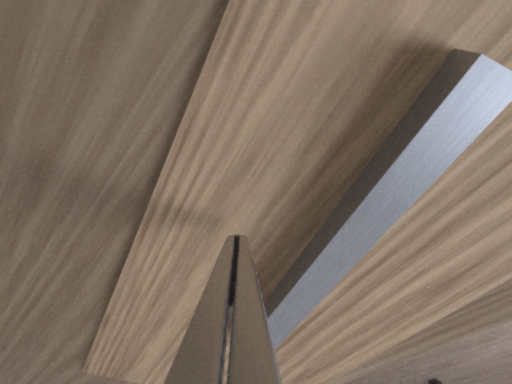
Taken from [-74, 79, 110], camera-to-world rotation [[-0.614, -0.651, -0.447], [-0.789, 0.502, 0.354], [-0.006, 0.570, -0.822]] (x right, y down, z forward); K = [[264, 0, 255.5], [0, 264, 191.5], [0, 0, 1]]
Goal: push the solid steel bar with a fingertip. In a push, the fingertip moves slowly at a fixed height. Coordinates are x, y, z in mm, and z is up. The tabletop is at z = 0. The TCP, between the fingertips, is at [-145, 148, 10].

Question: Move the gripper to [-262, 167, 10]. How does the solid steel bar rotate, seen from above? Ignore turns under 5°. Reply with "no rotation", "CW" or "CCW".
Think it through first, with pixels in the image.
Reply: The push goes from [237, 238] to [318, 339].
In the image, it goes mostly down.
The center of mass is at [324, 260]. Projected to the push's height, it's at [326, 264].
The push's line passes left of the center of mass.
Pushing down, left of the center of mass, turns it counterclockwise.
Answer: CCW

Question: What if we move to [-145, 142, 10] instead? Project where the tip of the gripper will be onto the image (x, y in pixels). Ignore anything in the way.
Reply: [245, 233]
